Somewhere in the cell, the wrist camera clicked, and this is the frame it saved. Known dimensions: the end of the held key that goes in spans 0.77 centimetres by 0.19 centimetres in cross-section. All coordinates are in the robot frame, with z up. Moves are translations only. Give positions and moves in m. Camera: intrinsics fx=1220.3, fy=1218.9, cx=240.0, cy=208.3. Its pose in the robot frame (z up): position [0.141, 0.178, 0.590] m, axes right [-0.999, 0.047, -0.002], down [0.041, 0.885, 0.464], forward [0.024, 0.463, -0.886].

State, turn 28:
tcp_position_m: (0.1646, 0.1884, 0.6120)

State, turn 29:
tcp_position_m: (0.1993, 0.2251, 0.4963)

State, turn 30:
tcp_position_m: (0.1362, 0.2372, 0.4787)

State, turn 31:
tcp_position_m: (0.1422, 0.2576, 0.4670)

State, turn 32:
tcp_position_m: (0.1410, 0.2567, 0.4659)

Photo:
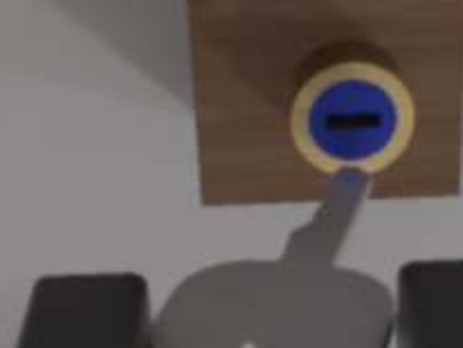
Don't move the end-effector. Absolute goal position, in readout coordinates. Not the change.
(0.1410, 0.2567, 0.4659)

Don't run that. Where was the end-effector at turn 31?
(0.1422, 0.2576, 0.4670)
